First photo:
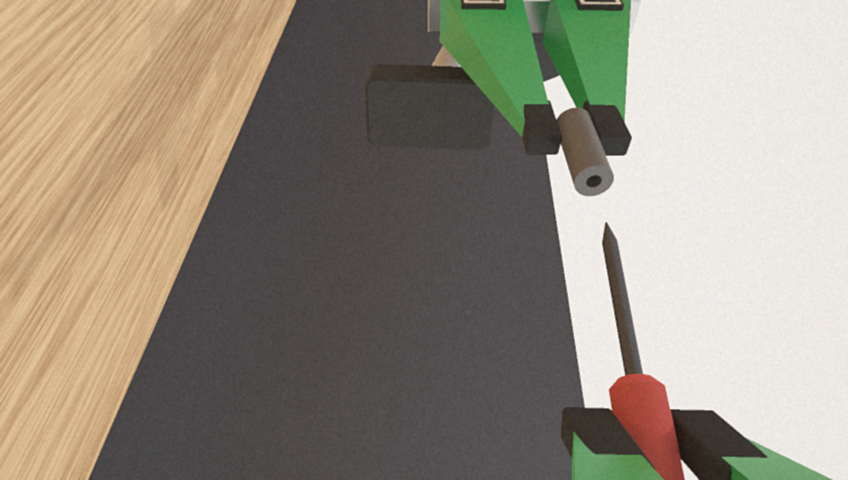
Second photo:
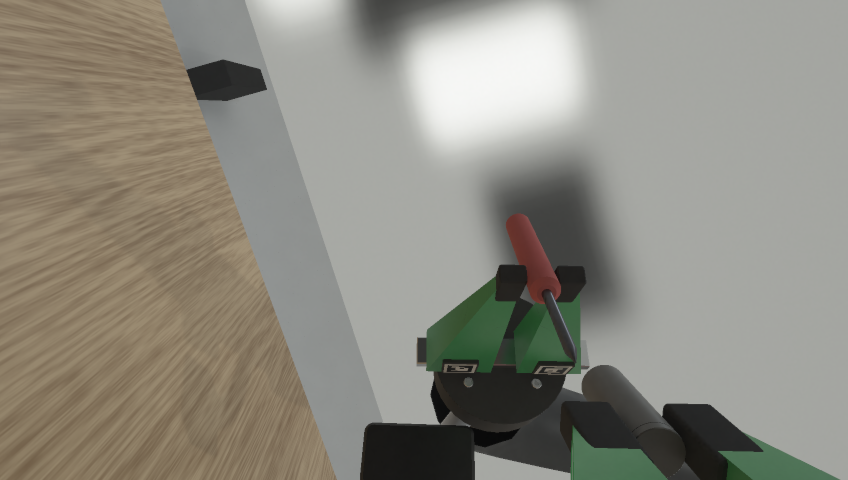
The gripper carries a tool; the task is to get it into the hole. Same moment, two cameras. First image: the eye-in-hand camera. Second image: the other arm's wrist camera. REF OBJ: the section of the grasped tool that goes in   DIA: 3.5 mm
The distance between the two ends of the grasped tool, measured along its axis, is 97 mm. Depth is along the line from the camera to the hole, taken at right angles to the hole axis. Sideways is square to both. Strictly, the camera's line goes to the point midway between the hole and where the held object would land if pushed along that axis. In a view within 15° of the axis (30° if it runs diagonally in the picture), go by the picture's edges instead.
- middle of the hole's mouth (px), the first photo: (593, 181)
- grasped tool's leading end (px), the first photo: (606, 222)
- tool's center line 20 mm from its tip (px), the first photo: (620, 302)
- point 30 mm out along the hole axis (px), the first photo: (625, 267)
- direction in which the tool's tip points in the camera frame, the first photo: [0.02, -0.87, 0.49]
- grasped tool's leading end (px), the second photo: (575, 362)
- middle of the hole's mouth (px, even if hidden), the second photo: (603, 385)
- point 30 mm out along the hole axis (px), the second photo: (568, 341)
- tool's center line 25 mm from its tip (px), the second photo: (554, 311)
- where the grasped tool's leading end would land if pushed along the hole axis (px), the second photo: (596, 391)
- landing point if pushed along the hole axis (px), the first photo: (589, 177)
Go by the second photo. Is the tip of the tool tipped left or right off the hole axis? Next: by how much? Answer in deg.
left, 9.6°
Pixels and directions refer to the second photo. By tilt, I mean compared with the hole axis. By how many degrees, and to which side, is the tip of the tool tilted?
9.6° to the left
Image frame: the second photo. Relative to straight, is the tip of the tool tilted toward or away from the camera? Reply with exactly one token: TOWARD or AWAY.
AWAY
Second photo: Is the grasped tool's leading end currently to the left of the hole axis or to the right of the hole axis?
left
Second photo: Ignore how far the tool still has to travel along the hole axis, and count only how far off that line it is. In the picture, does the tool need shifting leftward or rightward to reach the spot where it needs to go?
It needs shifting rightward.
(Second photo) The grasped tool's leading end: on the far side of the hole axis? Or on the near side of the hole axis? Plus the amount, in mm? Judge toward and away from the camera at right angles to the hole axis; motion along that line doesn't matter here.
far side, 0.2 mm
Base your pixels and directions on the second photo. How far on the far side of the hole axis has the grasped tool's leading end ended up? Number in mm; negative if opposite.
0.2
